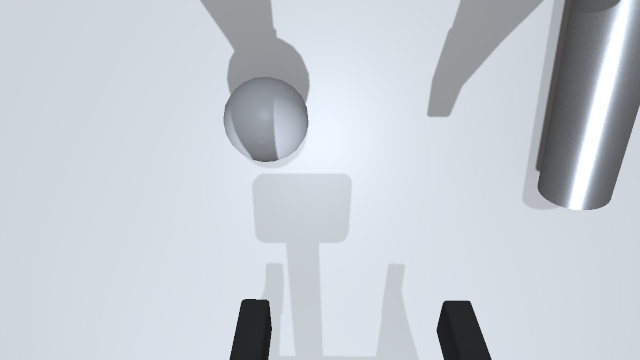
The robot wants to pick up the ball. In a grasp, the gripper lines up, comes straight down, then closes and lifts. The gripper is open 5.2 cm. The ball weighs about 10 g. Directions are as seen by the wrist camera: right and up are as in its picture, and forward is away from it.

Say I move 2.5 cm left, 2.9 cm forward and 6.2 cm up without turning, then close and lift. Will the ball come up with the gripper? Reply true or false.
true

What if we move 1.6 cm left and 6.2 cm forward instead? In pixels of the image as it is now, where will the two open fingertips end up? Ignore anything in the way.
(250, 271) and (364, 272)

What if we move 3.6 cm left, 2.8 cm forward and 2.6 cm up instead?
(183, 221) and (321, 222)

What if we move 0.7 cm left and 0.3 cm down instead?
(249, 323) and (417, 324)

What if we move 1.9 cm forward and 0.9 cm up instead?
(277, 272) and (424, 272)

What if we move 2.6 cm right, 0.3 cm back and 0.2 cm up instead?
(355, 312) and (528, 313)

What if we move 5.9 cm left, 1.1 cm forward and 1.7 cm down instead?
(99, 353) and (253, 354)

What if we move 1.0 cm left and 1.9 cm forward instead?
(248, 297) and (395, 298)

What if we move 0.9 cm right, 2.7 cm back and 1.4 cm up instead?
(296, 292) and (509, 293)
